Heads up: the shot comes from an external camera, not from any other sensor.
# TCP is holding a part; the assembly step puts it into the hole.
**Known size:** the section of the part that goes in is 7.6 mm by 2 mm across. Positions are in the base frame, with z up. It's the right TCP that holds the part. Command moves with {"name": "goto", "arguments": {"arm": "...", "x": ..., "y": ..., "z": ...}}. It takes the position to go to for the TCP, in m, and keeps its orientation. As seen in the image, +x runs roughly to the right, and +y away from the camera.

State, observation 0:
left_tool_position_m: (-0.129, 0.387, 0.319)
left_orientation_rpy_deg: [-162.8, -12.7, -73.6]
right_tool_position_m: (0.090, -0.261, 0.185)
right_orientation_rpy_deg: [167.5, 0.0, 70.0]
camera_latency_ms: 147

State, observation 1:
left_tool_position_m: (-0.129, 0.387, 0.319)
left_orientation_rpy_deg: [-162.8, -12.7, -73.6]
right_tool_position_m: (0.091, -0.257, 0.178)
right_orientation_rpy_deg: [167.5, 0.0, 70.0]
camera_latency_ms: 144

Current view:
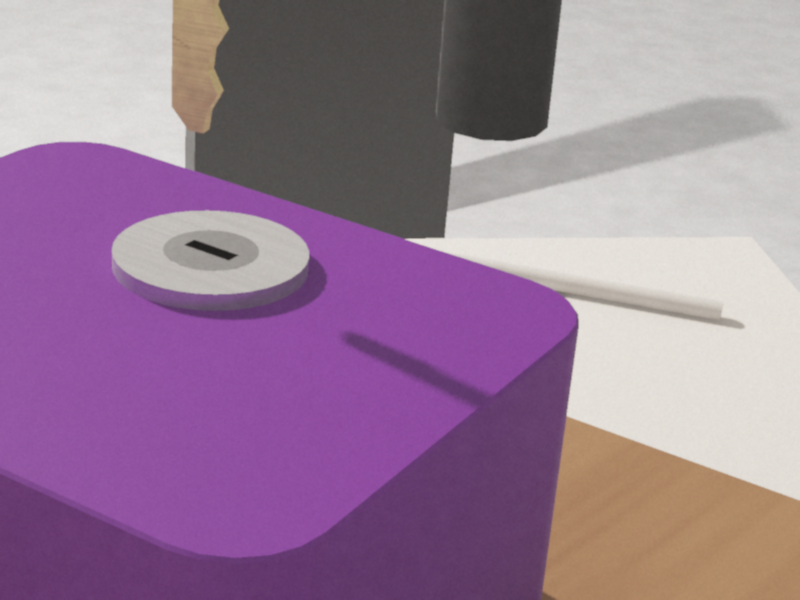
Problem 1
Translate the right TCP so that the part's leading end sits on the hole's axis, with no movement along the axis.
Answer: {"name": "goto", "arguments": {"arm": "right", "x": 0.093, "y": -0.259, "z": 0.178}}

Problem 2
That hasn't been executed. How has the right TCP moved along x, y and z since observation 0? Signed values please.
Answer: (0.001, 0.004, -0.007)

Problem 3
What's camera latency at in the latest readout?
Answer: 144 ms

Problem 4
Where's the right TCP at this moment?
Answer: (0.091, -0.257, 0.178)
